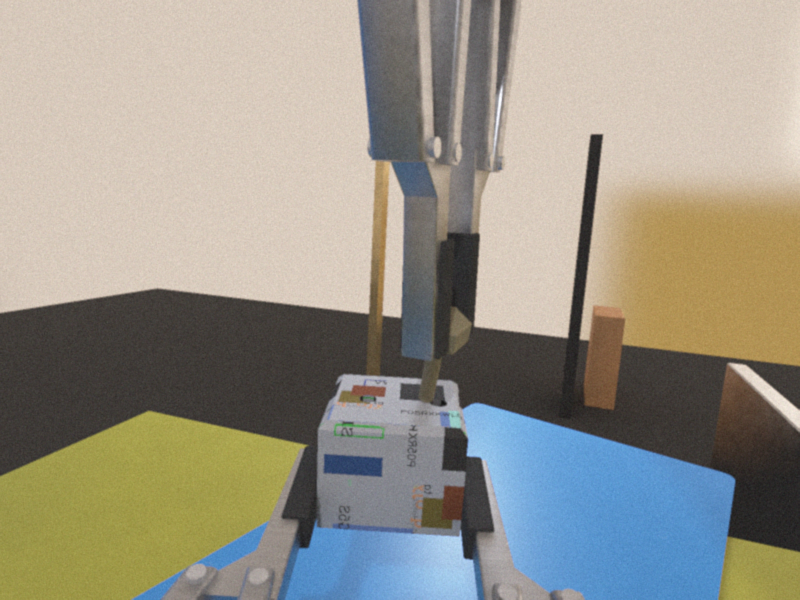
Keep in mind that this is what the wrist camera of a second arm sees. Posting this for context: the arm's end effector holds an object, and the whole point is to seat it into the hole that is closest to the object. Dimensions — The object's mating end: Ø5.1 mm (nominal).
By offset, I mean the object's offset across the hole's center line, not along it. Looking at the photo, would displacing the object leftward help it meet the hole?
No

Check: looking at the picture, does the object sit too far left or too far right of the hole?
Too far left

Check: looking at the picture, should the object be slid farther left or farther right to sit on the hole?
Farther right

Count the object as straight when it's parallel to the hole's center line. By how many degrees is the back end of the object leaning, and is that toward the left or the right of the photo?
6°, toward the right.

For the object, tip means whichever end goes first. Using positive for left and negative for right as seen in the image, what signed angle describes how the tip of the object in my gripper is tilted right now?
6°

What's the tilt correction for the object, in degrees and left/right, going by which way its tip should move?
6° right

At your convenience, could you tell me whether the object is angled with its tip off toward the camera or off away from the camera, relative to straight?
Away
